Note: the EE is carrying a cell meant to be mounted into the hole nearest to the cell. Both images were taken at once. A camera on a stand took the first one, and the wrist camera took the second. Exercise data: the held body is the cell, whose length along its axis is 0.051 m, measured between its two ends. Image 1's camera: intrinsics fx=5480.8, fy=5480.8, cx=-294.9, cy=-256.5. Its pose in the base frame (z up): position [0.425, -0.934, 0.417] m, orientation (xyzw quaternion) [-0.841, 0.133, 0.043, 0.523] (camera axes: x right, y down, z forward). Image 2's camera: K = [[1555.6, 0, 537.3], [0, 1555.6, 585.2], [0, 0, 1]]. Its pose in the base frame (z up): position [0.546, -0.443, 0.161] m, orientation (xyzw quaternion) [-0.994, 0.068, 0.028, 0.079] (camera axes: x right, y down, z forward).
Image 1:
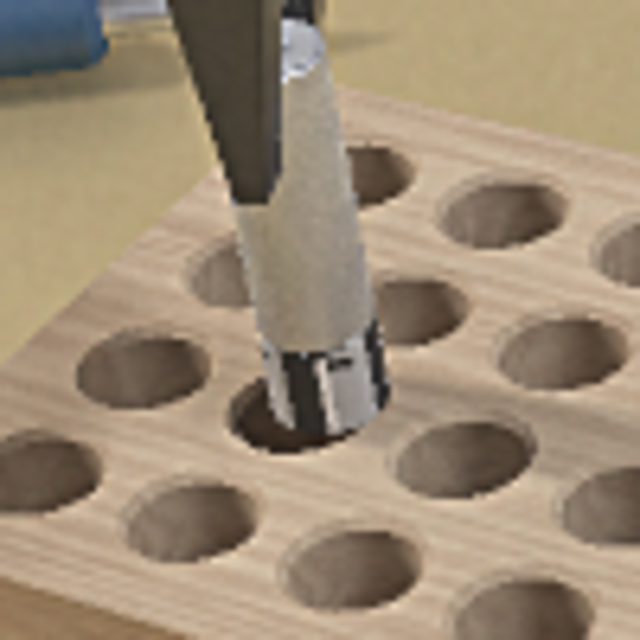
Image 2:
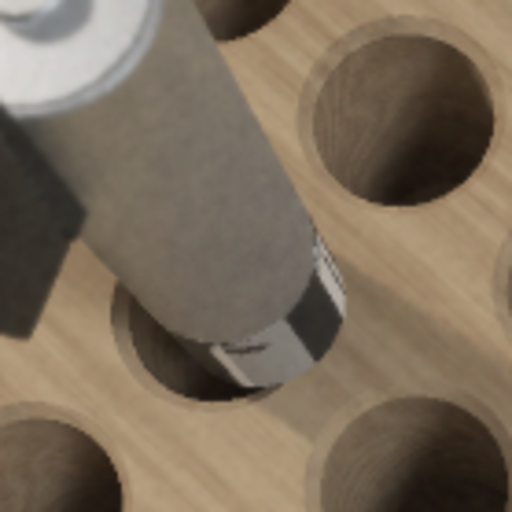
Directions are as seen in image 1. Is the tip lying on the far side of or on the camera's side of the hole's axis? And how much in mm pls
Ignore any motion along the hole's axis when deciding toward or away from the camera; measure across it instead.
0 mm
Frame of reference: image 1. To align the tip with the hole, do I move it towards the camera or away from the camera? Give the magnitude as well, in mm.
0 mm
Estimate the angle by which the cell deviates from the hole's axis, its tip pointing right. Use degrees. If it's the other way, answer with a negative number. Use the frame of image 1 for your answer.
0
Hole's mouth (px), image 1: [300, 409]
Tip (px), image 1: [332, 400]
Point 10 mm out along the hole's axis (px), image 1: [286, 340]
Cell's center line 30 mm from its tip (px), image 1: [291, 192]
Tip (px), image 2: [261, 305]
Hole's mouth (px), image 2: [215, 308]
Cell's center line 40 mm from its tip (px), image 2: [95, 78]
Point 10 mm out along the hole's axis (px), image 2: [180, 265]
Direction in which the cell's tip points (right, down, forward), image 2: [0.07, 0.15, 0.99]
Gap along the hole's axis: 0 mm
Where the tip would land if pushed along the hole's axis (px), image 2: [262, 305]
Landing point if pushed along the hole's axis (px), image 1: [332, 401]
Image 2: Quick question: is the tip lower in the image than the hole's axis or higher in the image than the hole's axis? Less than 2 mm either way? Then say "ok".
ok
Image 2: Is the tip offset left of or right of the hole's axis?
Right
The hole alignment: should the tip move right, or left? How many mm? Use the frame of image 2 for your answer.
Left, 4 mm
